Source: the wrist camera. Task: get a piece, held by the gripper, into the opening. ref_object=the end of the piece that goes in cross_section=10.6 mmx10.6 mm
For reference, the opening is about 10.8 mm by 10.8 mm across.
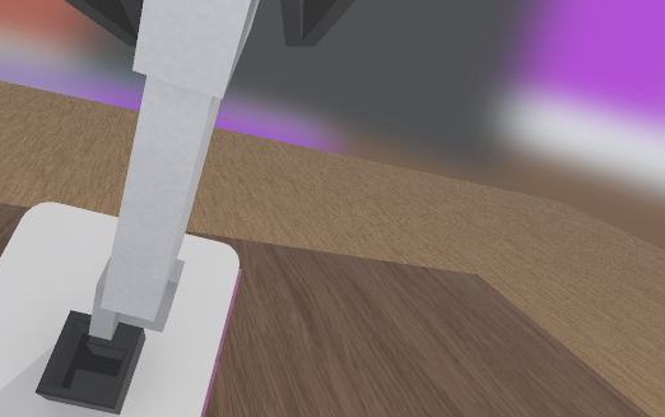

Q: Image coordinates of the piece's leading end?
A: (134, 314)
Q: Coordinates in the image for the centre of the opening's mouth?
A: (91, 357)
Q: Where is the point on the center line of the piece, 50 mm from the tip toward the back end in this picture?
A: (191, 76)
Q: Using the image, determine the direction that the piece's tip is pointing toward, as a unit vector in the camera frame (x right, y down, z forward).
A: [-0.33, 0.77, 0.55]
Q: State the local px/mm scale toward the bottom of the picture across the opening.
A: 6.2
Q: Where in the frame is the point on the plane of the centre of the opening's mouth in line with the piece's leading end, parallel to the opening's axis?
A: (140, 336)
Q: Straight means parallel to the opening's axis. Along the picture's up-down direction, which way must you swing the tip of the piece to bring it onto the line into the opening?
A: Upward
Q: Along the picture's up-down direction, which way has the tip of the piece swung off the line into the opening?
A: Downward
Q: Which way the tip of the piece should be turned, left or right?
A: It should be turned to the right.
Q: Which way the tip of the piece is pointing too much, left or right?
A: It points too much to the left.
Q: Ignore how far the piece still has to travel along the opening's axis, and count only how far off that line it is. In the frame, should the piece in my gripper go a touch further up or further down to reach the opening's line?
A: down
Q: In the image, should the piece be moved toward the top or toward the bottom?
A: Bottom
